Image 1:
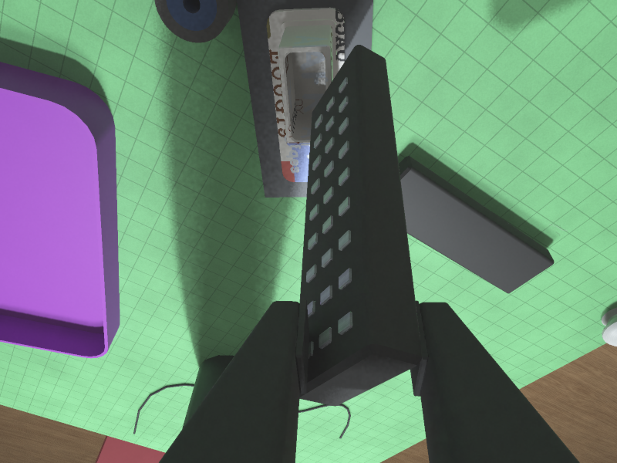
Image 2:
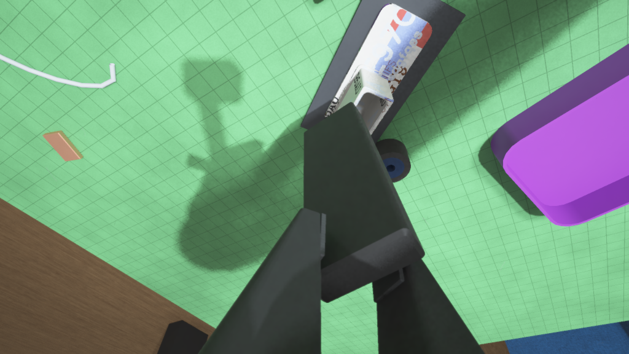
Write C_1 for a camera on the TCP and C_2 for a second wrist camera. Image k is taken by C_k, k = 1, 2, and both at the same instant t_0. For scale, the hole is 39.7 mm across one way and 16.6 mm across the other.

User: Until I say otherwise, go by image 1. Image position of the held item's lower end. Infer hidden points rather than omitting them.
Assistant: [346, 87]
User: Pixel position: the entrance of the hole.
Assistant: [307, 99]
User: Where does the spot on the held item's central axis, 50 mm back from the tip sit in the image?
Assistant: [348, 171]
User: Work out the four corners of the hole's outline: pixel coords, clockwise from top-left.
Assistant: [284, 53], [324, 52], [327, 140], [291, 141]
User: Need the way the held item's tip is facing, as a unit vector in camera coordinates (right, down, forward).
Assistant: [0.04, -0.78, 0.62]
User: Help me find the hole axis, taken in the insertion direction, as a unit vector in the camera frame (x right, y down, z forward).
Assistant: [0.05, -0.65, 0.76]
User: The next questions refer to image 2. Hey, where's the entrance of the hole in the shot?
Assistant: [361, 122]
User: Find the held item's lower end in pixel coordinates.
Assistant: [332, 125]
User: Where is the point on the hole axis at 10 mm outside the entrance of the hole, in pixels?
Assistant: [362, 130]
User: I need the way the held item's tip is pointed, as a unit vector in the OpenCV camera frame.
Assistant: [-0.03, -0.51, 0.86]
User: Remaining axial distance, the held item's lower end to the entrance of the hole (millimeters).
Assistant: 5.4 mm
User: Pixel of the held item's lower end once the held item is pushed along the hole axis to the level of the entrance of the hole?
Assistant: [332, 121]
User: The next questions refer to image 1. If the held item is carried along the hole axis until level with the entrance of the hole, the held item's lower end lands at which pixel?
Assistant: [346, 82]
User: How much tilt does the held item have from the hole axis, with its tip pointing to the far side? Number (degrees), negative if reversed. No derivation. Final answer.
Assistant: -11
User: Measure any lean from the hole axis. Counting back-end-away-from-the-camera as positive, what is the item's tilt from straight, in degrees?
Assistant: 11 degrees
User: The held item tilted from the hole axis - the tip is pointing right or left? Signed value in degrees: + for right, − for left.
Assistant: -1
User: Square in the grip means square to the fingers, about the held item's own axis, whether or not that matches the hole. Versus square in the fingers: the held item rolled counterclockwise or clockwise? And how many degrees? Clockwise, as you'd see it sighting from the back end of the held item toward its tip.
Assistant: clockwise, 31°
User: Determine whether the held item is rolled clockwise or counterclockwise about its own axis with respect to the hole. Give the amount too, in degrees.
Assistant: clockwise, 31°
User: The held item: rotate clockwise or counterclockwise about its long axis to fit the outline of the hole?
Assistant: counterclockwise
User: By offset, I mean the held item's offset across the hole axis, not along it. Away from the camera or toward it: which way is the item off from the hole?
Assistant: toward
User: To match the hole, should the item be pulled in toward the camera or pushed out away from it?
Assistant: Pushed out
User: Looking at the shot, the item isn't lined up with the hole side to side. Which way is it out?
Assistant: Right
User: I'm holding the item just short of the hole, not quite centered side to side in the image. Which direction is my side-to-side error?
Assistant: Rightward.
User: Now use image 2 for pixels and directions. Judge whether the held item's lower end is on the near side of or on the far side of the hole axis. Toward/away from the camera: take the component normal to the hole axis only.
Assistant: near side
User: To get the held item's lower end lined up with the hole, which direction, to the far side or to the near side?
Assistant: far side
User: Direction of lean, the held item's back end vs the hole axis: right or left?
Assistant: right
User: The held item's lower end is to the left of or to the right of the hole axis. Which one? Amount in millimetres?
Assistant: left, 18.5 mm
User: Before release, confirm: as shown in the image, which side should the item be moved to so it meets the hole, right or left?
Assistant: Right
